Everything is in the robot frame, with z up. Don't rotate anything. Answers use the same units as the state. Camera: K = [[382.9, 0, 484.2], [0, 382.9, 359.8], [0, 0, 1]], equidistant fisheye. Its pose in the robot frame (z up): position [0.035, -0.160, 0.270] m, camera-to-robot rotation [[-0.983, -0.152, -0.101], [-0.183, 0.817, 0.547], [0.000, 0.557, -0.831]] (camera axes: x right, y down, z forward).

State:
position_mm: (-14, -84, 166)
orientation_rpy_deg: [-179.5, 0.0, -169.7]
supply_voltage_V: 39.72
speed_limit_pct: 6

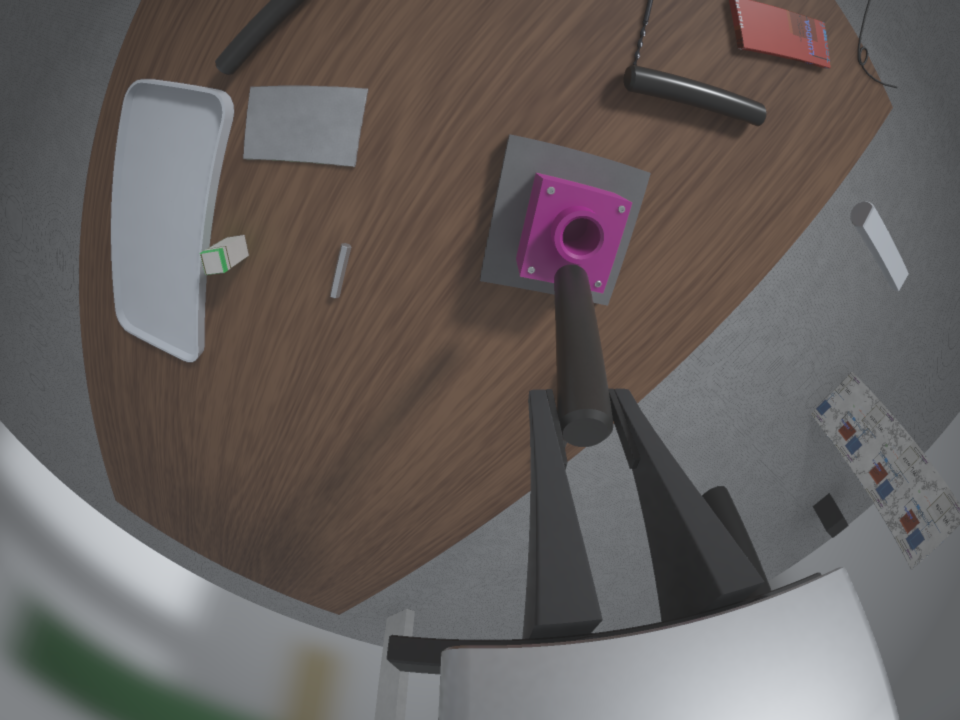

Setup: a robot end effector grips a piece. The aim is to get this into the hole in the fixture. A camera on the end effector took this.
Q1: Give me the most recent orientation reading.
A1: [-179.5, 0.0, -169.7]

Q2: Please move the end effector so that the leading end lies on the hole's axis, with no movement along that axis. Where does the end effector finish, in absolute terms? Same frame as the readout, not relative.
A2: (-16, -105, 166)
